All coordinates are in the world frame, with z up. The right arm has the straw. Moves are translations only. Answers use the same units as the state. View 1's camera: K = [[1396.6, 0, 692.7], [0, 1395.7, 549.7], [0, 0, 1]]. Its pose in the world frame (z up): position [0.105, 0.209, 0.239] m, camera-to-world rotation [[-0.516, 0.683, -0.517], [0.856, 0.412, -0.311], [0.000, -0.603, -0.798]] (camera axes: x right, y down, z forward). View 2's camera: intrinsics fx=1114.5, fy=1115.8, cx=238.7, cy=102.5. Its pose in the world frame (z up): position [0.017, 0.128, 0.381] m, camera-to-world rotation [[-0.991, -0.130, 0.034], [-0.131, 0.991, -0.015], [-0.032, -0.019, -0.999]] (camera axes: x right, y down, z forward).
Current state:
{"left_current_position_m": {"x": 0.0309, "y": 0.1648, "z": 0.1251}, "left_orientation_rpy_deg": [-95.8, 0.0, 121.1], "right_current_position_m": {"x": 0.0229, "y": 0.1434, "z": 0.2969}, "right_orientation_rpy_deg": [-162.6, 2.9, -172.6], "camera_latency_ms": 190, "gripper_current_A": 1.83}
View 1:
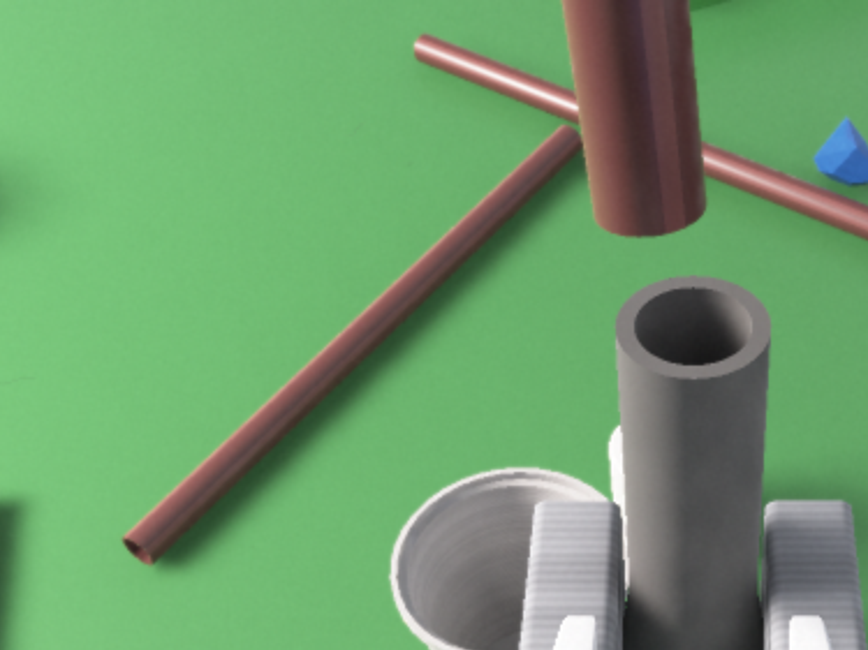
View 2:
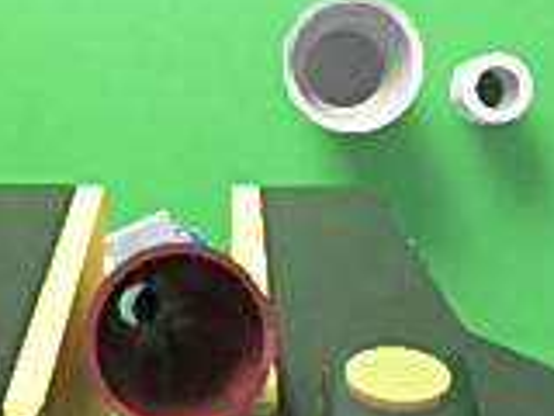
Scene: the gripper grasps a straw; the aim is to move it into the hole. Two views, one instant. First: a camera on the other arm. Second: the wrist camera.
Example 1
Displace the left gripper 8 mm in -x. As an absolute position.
{"x": 0.0229, "y": 0.1648, "z": 0.1251}
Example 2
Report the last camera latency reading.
190 ms
